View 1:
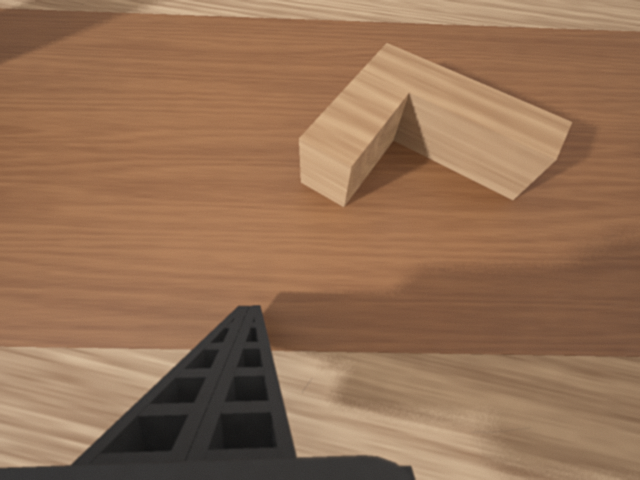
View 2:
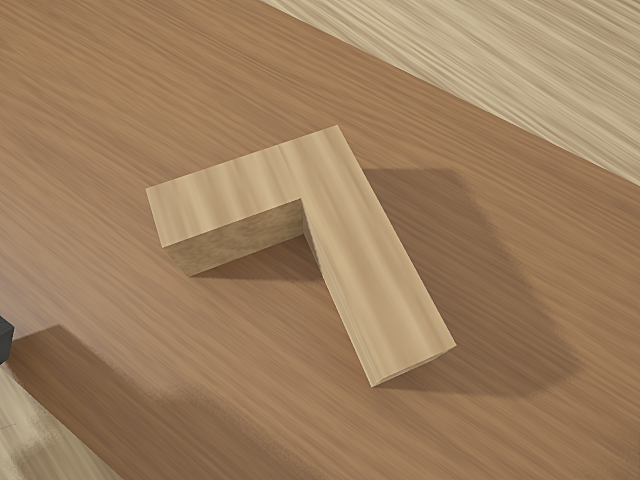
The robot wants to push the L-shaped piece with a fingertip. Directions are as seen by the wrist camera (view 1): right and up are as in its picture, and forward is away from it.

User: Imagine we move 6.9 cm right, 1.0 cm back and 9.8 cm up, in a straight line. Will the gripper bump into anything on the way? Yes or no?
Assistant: No

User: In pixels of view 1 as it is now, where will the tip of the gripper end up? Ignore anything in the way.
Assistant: (426, 70)
